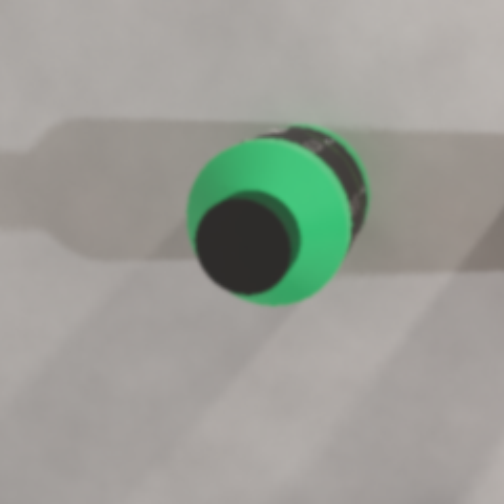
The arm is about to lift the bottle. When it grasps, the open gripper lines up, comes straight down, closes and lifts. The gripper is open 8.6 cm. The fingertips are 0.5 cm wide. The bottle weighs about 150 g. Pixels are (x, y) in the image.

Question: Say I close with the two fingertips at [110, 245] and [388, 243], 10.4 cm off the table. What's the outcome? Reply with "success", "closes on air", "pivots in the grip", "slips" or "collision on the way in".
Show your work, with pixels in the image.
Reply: Way in: clear.
The fingers overlap it by 1.8 cm from their tips.
Width at the pads: 2.7 cm
Once gripped, the pads press on it head-on.
Weight: about 150 g
Center of mass: [285, 211], 0.2 cm horizontally from the middle of where it's gripped
The pads can hold that.
Answer: success
